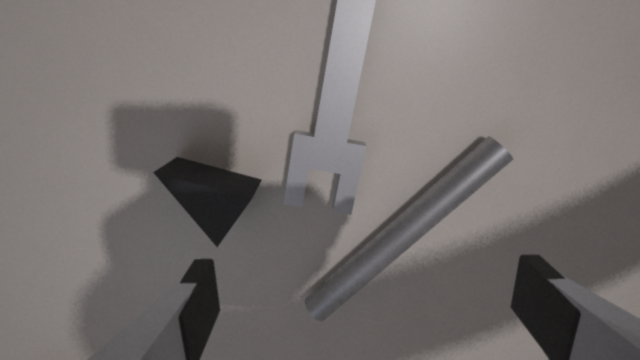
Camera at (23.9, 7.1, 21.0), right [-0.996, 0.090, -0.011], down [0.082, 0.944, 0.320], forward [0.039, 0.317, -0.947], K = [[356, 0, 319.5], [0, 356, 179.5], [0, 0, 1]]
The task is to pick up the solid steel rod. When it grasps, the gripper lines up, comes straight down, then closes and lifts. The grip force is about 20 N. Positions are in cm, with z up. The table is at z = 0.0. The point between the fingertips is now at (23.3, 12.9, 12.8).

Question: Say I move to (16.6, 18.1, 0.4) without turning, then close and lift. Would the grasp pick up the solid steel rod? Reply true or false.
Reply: false

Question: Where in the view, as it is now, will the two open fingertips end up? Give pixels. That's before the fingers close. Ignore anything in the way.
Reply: (389, 231) and (515, 229)

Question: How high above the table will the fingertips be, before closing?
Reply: 0.4 cm

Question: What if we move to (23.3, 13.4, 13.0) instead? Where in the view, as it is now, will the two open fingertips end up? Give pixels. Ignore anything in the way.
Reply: (218, 307) and (517, 304)

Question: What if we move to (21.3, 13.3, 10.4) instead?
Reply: (300, 247) and (539, 244)

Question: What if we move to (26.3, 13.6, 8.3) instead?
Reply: (180, 239) and (380, 236)

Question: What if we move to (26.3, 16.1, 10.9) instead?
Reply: (168, 337) and (394, 335)
